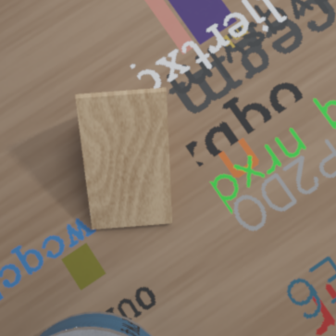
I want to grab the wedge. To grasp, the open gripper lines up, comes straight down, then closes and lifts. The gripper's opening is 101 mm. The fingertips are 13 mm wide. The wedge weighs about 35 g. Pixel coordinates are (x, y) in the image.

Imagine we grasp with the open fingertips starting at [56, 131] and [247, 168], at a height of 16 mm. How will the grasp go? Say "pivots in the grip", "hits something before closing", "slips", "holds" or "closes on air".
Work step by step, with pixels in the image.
Way in: clear.
The fingers overlap it by 17 mm from their tips.
Width at the pads: 44 mm
Once gripped, the pads press on it about 10° from head-on.
Weight: about 35 g
Center of mass: [125, 146], 2 mm horizontally from the middle of where it's gripped
The pads can hold that.
Answer: holds
